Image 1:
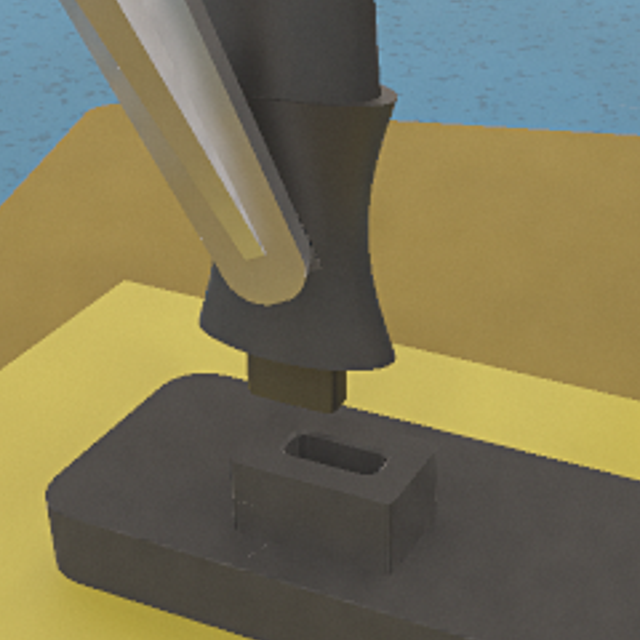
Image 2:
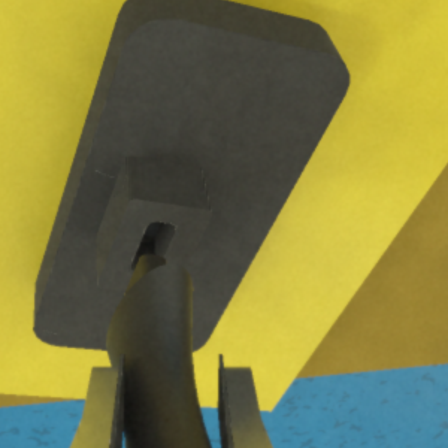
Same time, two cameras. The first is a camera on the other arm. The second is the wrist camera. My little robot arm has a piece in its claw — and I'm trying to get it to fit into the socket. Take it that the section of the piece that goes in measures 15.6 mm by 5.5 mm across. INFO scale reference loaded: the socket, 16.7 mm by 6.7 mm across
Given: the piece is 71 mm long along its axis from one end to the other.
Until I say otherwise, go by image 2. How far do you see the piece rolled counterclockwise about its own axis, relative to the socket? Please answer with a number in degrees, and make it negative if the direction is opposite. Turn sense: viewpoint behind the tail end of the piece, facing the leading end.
-0.2

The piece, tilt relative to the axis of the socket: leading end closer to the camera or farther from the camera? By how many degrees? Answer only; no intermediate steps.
closer, 0.1 degrees

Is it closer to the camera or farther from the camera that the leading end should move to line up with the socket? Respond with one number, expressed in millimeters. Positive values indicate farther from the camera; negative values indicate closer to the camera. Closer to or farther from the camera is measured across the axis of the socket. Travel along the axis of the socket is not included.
5

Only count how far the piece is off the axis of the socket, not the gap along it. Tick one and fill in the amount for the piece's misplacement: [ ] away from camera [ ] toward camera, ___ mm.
Toward camera, 5 mm

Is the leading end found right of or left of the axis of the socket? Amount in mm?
left, 3 mm

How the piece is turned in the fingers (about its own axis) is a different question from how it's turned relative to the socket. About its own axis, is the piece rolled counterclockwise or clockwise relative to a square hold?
clockwise

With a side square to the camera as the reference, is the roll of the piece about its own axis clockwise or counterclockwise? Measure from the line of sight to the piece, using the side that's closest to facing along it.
clockwise
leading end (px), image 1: (297, 396)
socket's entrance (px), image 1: (334, 451)
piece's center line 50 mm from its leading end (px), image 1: (285, 81)
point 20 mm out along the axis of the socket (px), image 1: (332, 343)
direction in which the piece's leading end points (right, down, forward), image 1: [-0.02, 0.83, 0.55]
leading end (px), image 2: (143, 278)
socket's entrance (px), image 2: (153, 250)
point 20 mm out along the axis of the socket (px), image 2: (162, 325)
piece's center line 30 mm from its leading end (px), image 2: (159, 416)
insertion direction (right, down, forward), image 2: [-0.12, -0.61, 0.79]
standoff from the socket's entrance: 12 mm
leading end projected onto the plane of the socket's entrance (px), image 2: (138, 236)
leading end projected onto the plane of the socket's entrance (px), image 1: (300, 460)
